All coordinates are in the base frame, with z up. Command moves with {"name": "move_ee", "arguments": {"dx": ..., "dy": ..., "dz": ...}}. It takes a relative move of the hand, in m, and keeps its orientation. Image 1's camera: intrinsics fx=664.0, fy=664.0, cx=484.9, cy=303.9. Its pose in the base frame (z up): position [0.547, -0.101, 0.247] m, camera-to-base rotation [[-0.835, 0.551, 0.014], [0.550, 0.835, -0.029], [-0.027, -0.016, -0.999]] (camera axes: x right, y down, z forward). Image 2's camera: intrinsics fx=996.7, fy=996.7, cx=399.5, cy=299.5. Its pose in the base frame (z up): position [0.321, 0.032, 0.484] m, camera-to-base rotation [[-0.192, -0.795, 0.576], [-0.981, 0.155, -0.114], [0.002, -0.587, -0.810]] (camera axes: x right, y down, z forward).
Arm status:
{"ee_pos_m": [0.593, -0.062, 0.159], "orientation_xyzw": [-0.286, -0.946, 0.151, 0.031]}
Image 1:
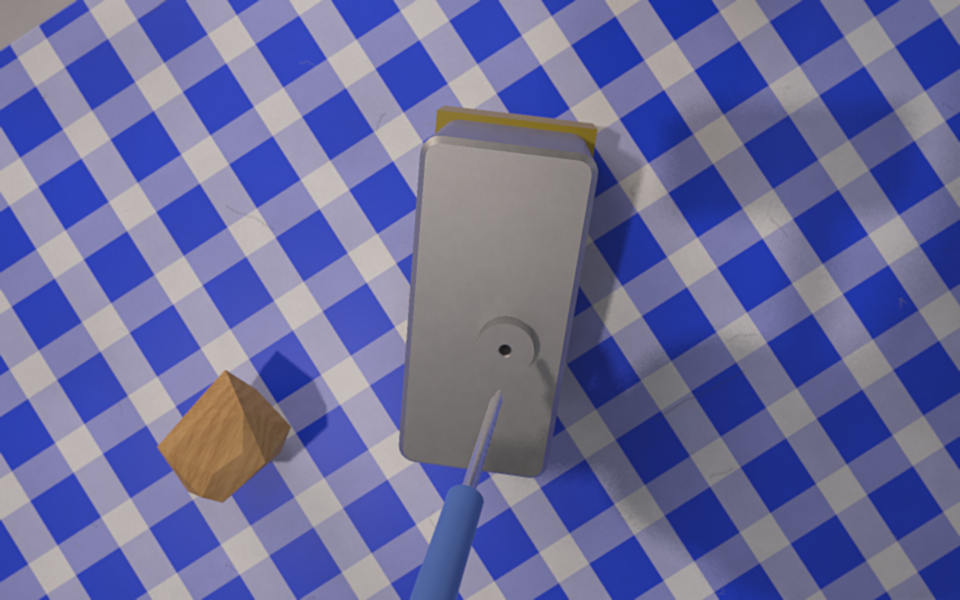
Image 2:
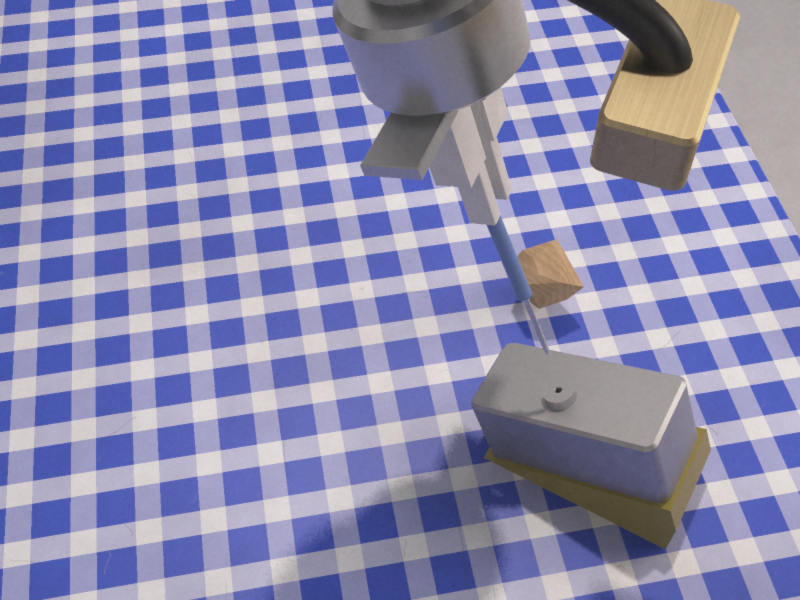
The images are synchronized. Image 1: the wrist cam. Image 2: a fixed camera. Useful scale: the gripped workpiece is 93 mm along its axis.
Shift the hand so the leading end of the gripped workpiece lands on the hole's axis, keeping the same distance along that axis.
{"name": "move_ee", "arguments": {"dx": 0.001, "dy": 0.001, "dz": -0.001}}
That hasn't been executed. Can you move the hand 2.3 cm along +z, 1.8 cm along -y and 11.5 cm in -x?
{"name": "move_ee", "arguments": {"dx": -0.115, "dy": -0.018, "dz": 0.023}}
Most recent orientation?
[-0.286, -0.946, 0.151, 0.031]
